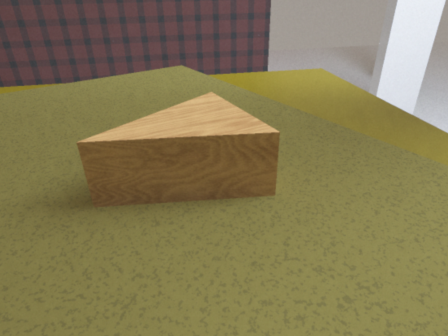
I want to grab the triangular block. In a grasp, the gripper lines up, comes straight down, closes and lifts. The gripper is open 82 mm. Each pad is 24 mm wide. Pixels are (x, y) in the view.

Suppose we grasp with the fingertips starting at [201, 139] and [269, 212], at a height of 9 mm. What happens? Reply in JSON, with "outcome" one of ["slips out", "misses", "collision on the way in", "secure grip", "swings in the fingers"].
{"outcome": "collision on the way in"}
